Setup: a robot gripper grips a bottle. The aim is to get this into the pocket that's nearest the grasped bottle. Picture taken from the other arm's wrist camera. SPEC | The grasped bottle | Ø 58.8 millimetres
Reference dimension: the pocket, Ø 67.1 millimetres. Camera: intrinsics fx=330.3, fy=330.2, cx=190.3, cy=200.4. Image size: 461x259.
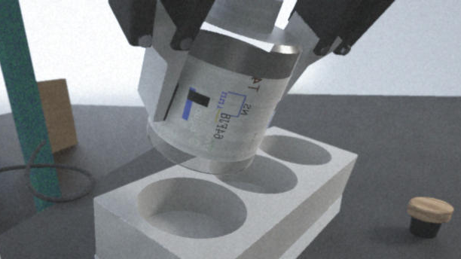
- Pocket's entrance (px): (192, 203)
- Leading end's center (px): (199, 143)
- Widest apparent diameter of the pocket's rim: 111 px
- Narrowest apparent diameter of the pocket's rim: 60 px
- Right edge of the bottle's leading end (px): (247, 157)
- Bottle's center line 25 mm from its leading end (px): (213, 100)
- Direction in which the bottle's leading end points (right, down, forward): [-0.26, 0.75, 0.62]
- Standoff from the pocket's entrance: 39 mm
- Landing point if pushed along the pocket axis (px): (191, 204)
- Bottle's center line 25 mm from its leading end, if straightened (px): (206, 96)
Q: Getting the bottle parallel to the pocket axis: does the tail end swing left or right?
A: Left
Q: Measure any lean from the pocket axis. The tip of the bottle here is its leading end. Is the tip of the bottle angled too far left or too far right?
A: Too far left
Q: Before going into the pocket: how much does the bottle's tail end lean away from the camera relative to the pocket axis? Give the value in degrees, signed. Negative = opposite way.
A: -7
